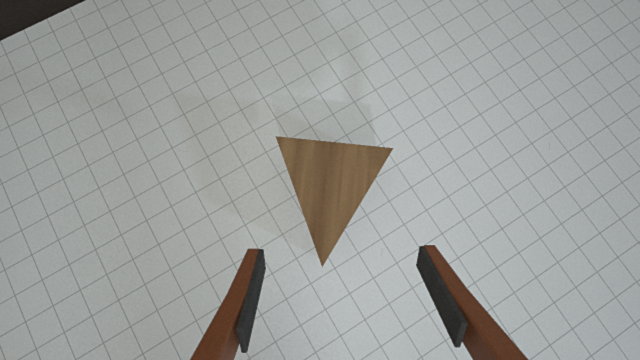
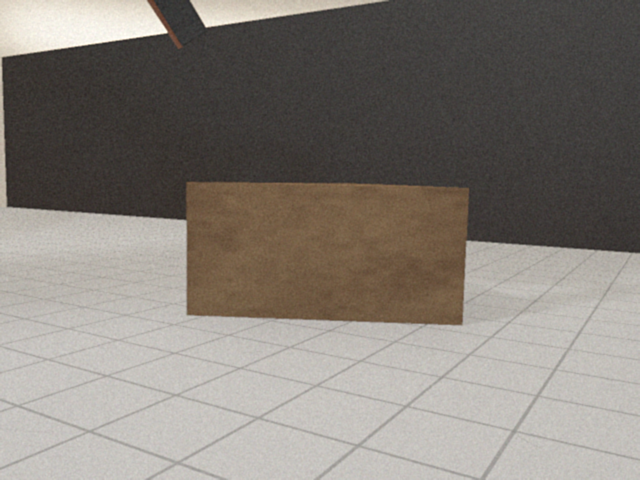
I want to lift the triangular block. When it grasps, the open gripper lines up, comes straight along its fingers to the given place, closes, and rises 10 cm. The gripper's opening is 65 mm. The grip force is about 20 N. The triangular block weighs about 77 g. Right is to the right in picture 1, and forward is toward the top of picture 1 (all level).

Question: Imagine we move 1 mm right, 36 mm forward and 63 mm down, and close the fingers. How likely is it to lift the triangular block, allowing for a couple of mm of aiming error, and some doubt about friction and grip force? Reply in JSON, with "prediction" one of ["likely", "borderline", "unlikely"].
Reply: {"prediction": "borderline"}

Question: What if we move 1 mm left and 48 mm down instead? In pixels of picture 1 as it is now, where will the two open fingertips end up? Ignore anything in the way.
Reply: (278, 249) and (387, 247)

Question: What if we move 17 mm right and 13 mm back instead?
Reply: (303, 290) and (458, 286)
